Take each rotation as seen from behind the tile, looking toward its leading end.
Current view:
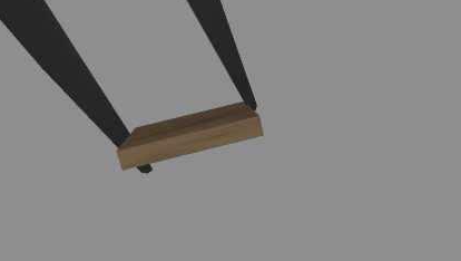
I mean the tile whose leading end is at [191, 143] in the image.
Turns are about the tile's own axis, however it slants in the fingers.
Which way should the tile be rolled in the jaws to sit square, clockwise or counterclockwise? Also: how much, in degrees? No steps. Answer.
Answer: clockwise, 16.7°
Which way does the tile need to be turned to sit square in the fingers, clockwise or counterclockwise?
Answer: clockwise
